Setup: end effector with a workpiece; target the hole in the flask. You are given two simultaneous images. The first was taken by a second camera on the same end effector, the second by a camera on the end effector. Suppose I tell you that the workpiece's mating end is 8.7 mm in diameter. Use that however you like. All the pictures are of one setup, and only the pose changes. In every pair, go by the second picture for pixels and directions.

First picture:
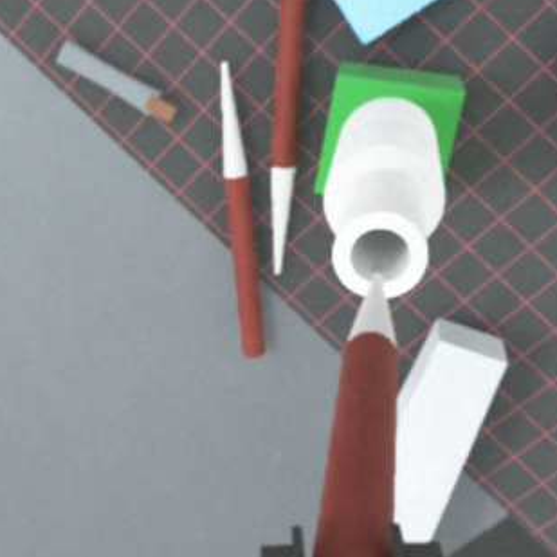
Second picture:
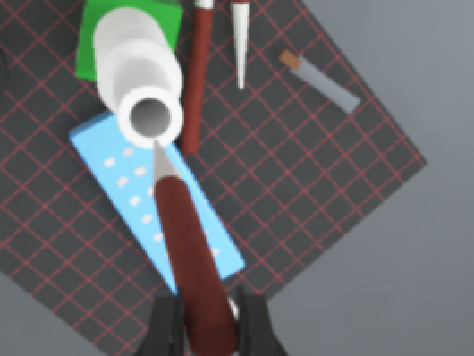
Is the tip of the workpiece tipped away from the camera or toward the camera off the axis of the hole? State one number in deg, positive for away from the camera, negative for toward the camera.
0
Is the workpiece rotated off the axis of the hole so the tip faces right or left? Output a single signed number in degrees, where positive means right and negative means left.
0

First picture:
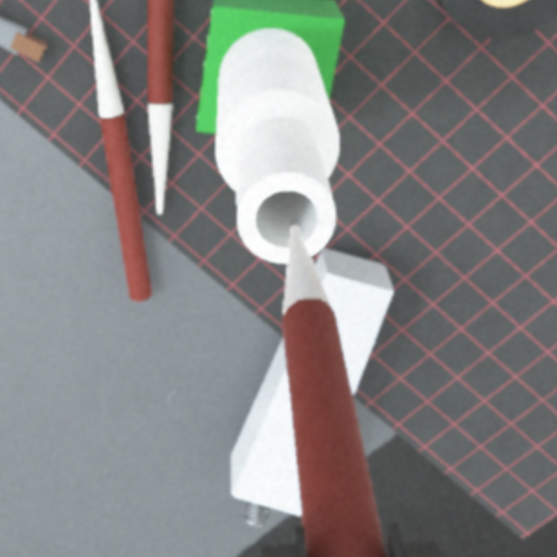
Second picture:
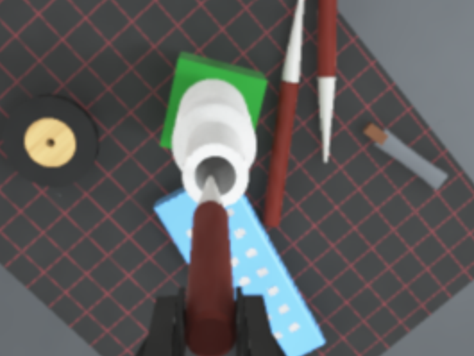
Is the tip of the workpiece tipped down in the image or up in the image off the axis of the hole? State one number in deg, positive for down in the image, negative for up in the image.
0
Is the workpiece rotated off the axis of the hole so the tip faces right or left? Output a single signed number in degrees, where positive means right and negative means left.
0

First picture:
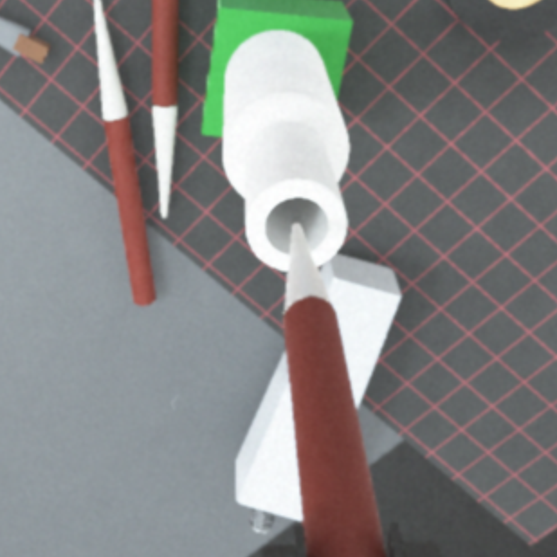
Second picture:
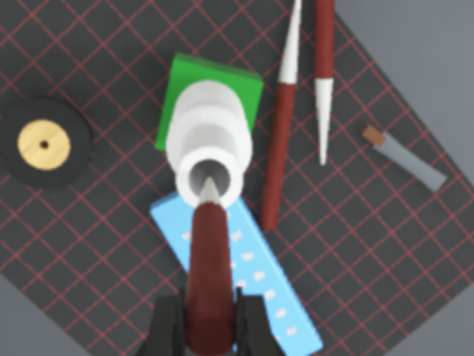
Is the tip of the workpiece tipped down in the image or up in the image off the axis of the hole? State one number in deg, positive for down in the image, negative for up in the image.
0
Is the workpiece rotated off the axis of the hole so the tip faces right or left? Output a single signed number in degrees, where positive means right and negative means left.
0
